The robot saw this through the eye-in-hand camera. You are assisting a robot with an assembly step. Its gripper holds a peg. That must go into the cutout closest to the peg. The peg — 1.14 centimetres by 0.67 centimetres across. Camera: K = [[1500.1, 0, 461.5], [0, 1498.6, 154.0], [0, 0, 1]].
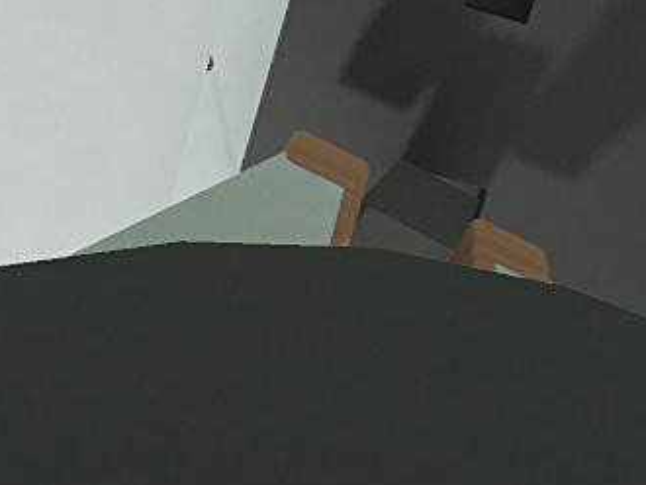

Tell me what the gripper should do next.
Swing the peg's tail end 10° right and 7° away from the camera, pivoting on its tip. Roll it 10° counterclockwise, as seen from its tail end. Shift the peg 1 mm right and 3 mm away from the camera. Then slide it straight in.
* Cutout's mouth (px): (435, 204)
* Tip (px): (428, 202)
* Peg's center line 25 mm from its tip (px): (398, 245)
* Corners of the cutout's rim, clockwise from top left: (399, 164), (488, 189), (471, 242), (382, 218)
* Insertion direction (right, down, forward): [-0.10, -0.23, 0.97]
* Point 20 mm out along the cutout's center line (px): (449, 247)
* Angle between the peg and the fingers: 7°
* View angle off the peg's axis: 13°
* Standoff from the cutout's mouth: 7 mm
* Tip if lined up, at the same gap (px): (440, 219)
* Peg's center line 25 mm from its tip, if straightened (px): (445, 261)
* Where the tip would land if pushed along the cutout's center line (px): (423, 187)
